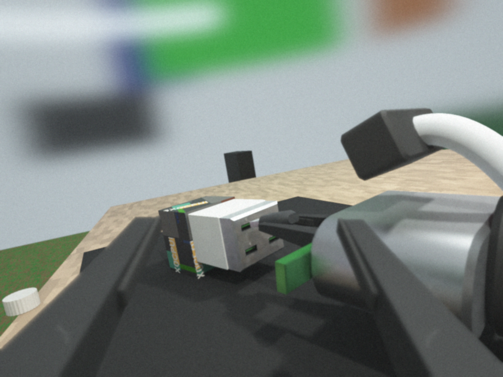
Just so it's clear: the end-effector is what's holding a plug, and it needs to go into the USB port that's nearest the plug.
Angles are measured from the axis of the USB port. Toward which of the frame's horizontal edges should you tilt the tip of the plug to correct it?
Toward the top edge

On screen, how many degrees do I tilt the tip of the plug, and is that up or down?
9°, up

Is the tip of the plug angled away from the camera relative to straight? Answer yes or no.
yes

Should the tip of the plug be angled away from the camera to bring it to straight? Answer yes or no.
no

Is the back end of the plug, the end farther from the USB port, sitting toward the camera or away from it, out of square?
Toward the camera

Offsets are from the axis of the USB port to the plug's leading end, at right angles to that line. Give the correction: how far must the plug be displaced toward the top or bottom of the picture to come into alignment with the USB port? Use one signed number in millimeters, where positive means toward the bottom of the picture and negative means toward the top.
+3.2 mm
